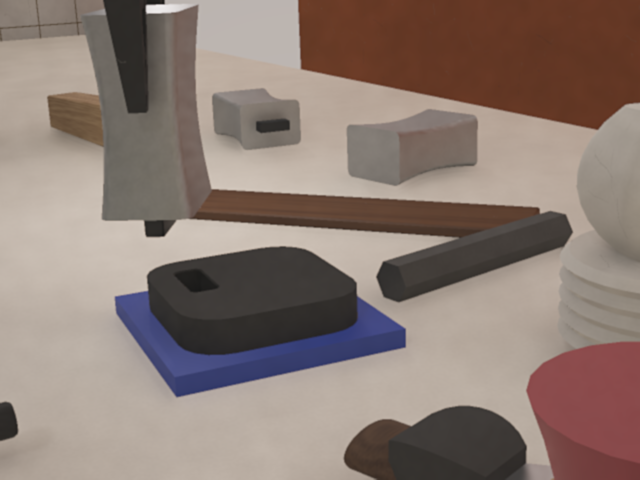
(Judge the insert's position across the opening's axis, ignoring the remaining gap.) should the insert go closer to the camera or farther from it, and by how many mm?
closer to the camera, 1.8 mm
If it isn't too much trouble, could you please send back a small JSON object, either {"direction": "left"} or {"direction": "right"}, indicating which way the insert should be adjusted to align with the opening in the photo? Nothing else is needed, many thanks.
{"direction": "right"}
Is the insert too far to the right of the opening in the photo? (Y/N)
N
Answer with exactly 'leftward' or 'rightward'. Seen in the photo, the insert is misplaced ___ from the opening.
leftward
